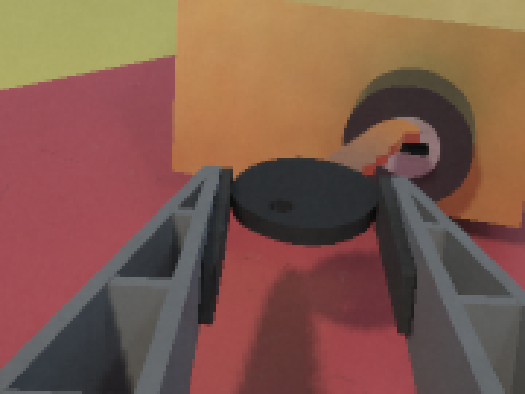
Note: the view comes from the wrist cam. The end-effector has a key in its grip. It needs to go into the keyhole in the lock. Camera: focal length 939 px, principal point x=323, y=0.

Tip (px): x=408, y=126
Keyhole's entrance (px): x=407, y=147
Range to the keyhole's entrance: 20.8 cm
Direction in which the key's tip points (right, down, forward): [0.53, -0.20, 0.83]
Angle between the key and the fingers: 34°
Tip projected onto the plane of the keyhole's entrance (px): x=413, y=106
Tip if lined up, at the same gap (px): x=401, y=169

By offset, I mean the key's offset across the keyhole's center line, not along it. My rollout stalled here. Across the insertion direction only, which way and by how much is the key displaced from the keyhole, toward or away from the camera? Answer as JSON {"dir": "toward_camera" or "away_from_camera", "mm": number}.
{"dir": "toward_camera", "mm": 9.6}

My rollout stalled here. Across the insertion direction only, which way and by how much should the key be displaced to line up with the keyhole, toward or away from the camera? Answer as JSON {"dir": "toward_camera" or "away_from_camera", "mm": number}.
{"dir": "away_from_camera", "mm": 9.6}

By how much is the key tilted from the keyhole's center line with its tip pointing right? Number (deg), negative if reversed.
20
